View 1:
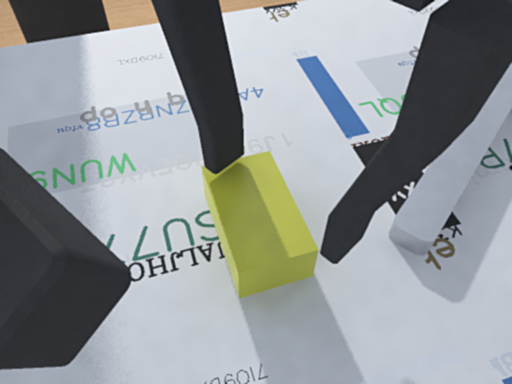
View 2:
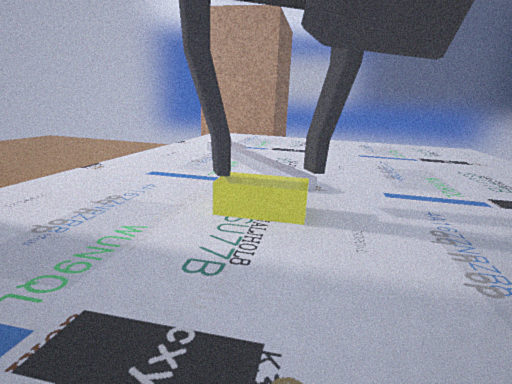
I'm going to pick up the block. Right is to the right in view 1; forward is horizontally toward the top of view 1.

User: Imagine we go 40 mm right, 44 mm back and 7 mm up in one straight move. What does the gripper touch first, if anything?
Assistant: Nothing
